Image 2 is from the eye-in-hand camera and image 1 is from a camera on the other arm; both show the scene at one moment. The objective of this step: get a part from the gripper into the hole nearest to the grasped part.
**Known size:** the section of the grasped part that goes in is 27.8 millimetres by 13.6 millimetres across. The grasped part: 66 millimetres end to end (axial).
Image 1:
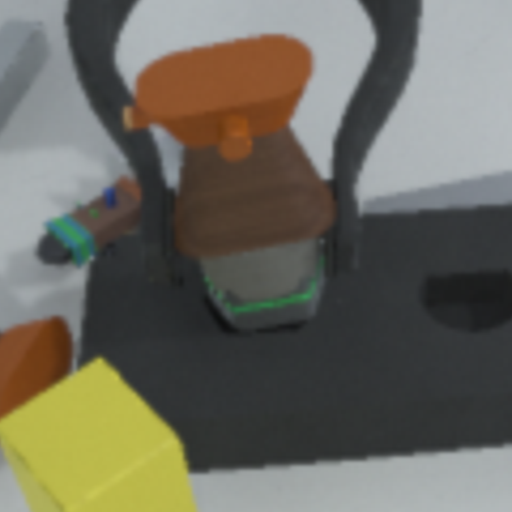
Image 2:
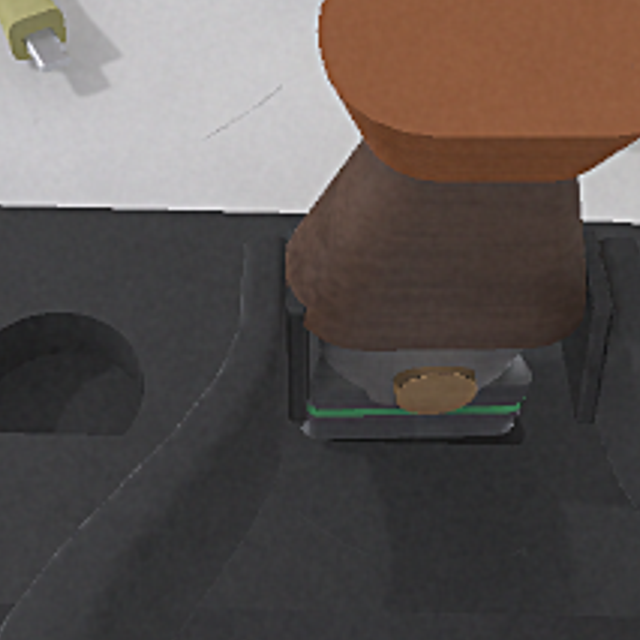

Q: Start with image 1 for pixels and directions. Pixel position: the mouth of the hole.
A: (262, 310)

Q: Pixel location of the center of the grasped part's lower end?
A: (272, 305)

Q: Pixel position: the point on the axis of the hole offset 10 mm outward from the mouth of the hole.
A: (258, 280)

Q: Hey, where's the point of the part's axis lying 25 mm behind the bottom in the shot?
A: (255, 227)

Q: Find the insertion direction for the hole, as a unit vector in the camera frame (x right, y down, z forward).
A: [0.01, 0.69, 0.72]

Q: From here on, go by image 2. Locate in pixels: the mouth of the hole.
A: (419, 397)

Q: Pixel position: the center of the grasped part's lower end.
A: (401, 395)

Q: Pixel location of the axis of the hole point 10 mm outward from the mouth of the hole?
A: (426, 358)

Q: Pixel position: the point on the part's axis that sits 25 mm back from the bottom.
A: (432, 290)

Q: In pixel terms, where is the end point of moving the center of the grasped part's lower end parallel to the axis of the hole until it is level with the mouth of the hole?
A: (401, 399)

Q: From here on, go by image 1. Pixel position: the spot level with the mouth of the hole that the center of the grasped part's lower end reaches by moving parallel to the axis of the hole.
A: (272, 308)

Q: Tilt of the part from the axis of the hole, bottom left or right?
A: right

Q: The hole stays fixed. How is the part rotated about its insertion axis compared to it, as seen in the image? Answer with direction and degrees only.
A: counterclockwise 5.0 degrees

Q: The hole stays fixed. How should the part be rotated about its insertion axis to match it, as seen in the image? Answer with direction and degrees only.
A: clockwise 5.0 degrees

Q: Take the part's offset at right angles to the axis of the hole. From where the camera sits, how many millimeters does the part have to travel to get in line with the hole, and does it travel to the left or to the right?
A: 2.4 mm, to the left

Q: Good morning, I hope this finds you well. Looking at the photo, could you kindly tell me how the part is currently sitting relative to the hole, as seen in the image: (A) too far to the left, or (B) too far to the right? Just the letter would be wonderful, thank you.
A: B

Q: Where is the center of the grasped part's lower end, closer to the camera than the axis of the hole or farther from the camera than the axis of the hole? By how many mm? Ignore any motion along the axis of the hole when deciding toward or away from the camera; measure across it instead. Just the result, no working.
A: 0.2 mm farther
